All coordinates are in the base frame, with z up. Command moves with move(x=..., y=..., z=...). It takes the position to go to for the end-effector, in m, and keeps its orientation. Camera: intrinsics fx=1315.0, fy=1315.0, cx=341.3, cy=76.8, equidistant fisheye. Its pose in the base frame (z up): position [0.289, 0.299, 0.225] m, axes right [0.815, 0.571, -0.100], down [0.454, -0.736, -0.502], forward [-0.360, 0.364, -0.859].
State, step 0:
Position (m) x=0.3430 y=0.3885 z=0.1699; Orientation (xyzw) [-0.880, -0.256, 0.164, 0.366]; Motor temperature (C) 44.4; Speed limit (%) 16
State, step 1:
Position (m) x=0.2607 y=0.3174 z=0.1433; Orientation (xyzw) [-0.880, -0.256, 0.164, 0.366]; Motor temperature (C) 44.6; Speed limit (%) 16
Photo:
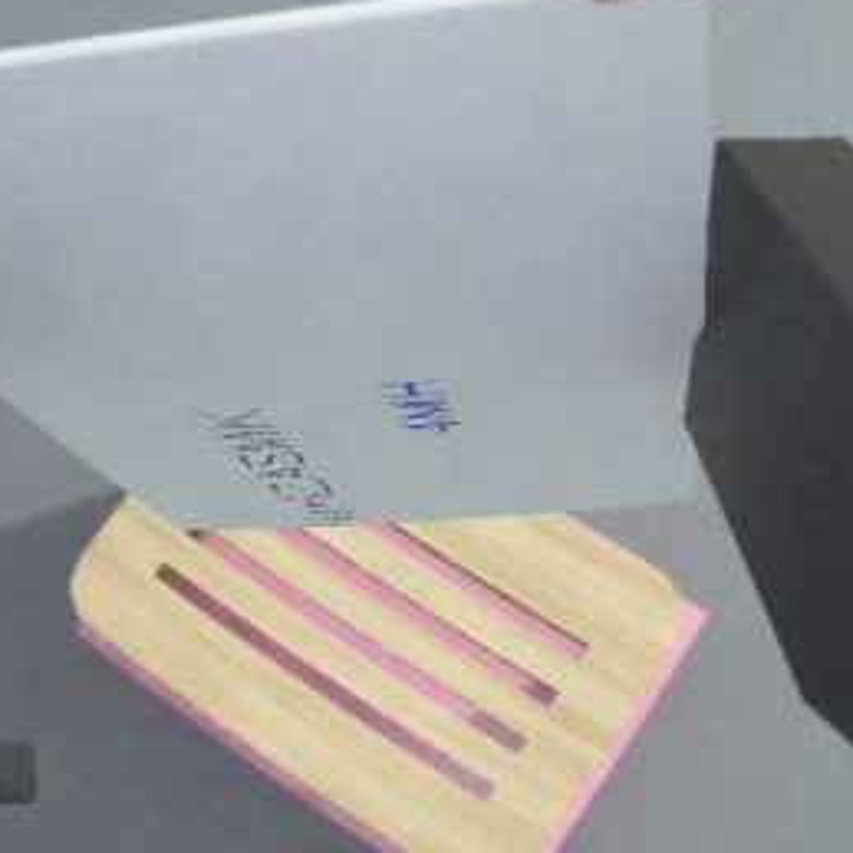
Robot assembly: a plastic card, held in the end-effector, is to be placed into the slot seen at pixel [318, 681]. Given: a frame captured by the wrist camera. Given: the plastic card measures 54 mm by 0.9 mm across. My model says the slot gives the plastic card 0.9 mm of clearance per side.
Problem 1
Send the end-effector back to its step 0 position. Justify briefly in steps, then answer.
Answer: Now at x=0.2607 y=0.3174 z=0.1433
Move by x=0.0823 y=0.0711 z=0.0266
x: 0.2607 + 0.0823 = 0.3430
y: 0.3174 + 0.0711 = 0.3885
z: 0.1433 + 0.0266 = 0.1699
=> move(x=0.3430, y=0.3885, z=0.1699)
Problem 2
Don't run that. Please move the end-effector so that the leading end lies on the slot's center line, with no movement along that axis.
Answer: move(x=0.2545, y=0.2965, z=0.1433)
